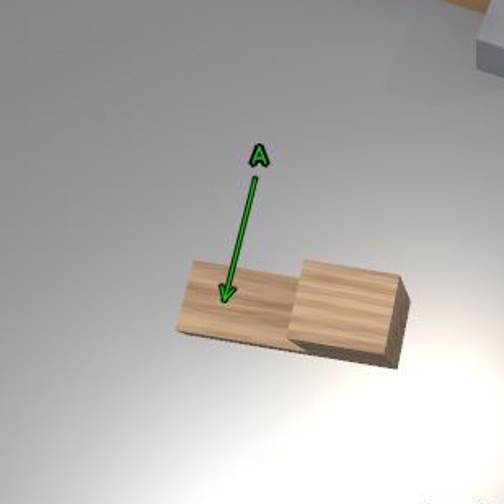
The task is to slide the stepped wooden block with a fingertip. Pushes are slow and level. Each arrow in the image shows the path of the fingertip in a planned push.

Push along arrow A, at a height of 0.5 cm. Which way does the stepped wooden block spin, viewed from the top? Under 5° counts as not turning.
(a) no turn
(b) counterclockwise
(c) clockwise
b
